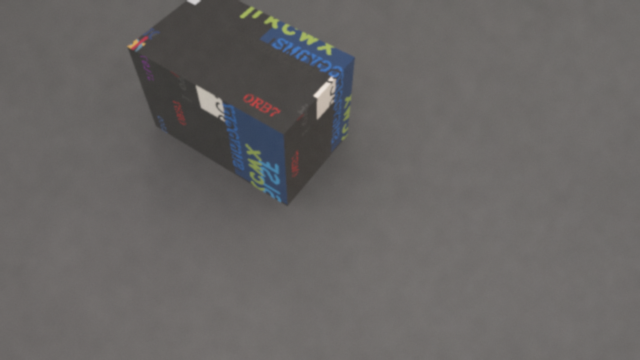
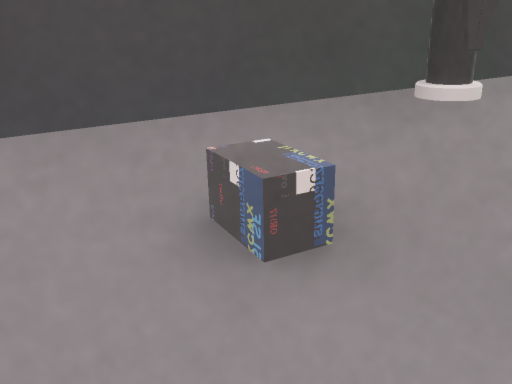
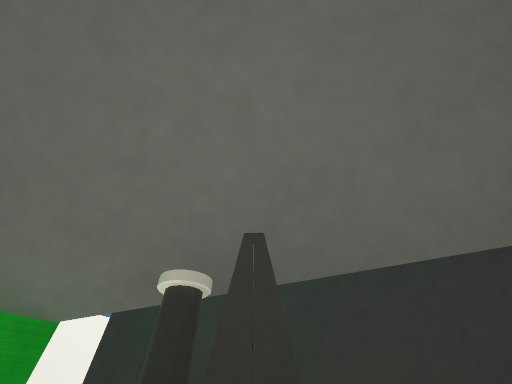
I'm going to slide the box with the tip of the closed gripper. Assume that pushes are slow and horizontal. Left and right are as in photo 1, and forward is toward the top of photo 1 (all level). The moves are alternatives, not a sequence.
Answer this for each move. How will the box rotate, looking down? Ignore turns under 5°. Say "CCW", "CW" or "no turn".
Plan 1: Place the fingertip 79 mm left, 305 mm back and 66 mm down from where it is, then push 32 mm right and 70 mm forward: CCW
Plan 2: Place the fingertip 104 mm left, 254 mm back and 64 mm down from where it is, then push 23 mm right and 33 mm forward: CW
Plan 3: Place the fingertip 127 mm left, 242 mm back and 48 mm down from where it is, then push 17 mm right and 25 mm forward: CW
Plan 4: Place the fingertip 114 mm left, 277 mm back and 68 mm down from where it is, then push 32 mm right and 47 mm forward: no turn
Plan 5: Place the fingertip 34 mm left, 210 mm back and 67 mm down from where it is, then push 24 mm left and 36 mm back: CW
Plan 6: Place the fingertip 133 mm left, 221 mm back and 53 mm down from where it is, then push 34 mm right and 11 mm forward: CW
